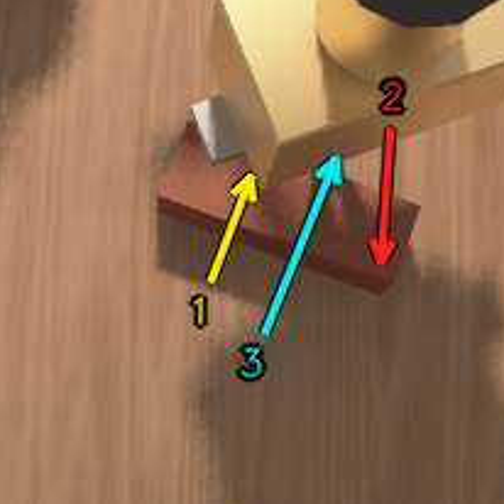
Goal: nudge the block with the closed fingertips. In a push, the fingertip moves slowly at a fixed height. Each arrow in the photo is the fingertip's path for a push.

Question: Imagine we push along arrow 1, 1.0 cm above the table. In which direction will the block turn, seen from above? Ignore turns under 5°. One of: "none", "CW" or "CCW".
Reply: CW
